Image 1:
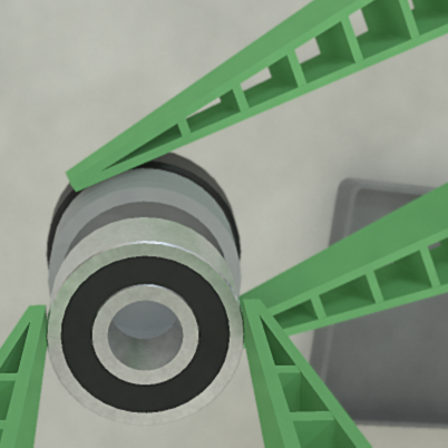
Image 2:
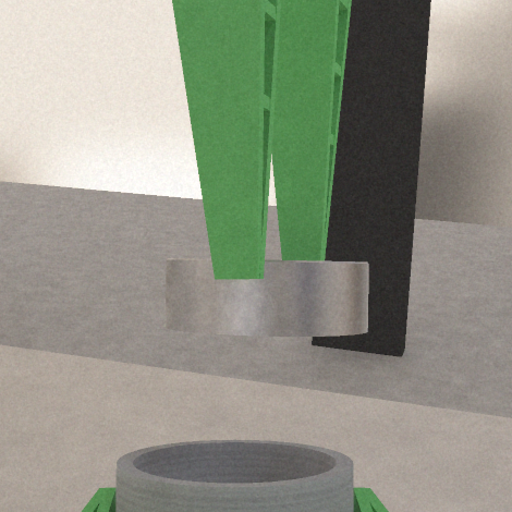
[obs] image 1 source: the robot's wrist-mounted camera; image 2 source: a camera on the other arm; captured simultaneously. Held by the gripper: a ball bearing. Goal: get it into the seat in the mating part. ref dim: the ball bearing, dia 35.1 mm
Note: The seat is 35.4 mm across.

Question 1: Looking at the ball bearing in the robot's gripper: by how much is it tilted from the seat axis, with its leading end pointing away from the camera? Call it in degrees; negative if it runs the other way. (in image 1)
+1
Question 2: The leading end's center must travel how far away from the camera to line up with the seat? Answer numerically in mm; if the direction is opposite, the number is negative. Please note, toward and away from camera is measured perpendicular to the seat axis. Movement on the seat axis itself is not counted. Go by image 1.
+5.6
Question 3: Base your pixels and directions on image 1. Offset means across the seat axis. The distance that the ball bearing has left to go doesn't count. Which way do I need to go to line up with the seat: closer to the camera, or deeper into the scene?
Deeper into the scene.
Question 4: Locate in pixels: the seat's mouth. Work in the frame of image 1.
(144, 280)
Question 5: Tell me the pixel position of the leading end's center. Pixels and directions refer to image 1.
(144, 306)
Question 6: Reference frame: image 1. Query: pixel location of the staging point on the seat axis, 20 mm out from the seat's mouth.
(146, 325)
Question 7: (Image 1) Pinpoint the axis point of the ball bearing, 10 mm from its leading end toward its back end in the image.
(145, 330)
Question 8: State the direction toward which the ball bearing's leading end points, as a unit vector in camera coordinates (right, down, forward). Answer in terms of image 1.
[-0.01, -0.19, 0.98]
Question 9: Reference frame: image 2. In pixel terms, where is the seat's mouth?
(234, 460)
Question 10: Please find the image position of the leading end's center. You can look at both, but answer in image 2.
(265, 328)
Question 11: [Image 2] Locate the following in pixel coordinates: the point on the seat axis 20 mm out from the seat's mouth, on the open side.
(234, 345)
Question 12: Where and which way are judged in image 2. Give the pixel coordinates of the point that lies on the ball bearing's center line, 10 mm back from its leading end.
(266, 270)
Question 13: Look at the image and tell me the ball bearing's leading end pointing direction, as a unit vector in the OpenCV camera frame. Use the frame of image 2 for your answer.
[-0.02, 1.00, -0.03]
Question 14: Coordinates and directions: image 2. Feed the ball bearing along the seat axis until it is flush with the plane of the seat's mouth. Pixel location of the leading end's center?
(265, 462)
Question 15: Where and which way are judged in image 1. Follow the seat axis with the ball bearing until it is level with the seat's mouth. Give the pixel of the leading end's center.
(142, 255)
